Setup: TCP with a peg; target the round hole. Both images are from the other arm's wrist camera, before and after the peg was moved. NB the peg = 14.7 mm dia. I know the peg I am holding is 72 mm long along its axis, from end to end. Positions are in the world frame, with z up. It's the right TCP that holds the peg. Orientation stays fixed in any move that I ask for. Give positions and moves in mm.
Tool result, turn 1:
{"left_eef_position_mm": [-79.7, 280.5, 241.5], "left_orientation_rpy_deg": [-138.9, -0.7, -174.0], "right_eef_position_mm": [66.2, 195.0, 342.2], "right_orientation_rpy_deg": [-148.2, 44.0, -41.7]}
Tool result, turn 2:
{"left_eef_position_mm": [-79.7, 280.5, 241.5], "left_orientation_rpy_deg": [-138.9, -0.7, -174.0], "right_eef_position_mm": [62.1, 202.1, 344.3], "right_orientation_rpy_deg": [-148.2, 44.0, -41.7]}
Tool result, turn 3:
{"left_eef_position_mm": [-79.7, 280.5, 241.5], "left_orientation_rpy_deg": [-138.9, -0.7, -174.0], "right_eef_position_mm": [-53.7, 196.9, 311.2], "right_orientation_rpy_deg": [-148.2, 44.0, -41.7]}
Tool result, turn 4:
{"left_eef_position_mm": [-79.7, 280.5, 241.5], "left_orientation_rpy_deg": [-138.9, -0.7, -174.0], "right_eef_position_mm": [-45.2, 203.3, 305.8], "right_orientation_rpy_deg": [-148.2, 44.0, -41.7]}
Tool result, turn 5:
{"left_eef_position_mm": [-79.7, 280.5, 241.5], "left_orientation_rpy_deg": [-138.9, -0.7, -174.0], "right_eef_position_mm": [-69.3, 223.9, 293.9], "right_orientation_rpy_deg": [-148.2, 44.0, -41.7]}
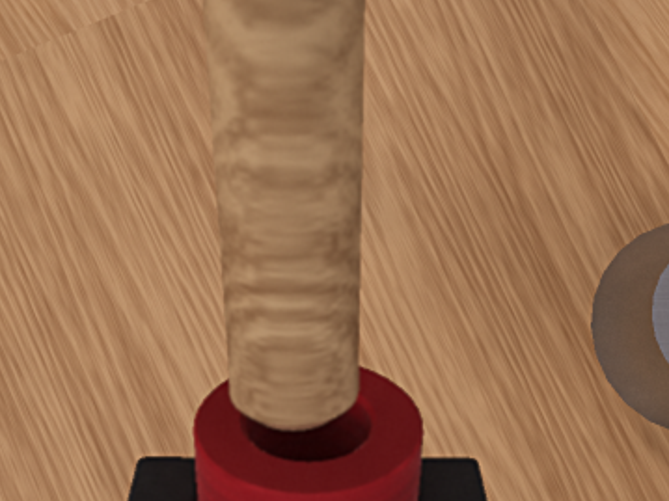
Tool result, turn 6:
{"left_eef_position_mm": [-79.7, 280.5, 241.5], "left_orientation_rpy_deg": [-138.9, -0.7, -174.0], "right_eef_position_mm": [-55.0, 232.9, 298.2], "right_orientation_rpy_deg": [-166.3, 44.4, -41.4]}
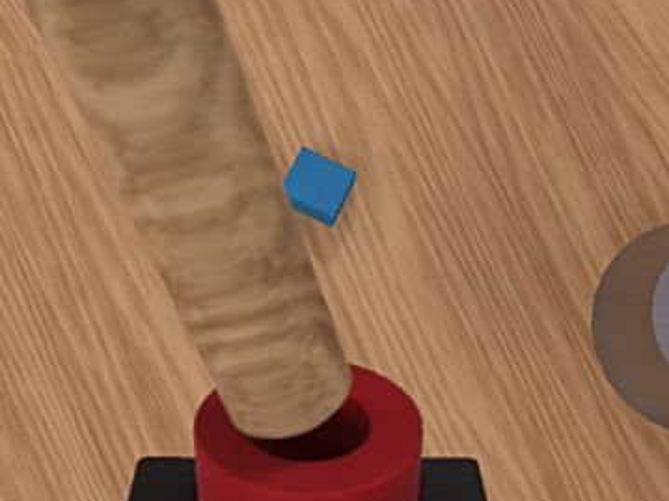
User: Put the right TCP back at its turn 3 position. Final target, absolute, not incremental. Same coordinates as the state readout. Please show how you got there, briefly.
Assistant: Now at [-55.0, 232.9, 298.2]
Move by [1.3, -36.0, 13.0]
x: -55.0 + 1.3 = -53.7
y: 232.9 - 36.0 = 196.9
z: 298.2 + 13.0 = 311.2
=> [-53.7, 196.9, 311.2]
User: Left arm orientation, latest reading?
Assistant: [-138.9, -0.7, -174.0]
